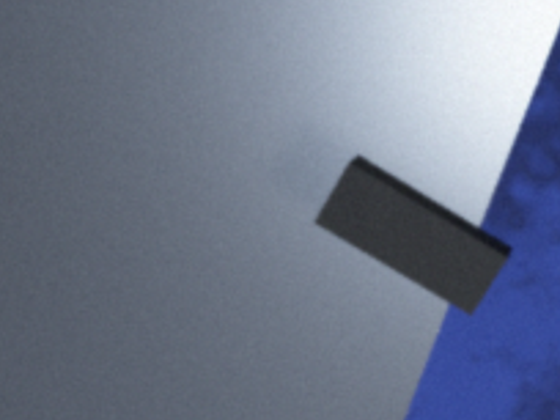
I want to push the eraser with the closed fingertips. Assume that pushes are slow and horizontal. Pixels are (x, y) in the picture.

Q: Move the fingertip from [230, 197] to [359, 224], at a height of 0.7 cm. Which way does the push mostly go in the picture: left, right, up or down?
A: right

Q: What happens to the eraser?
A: It slides along with almost no turn.
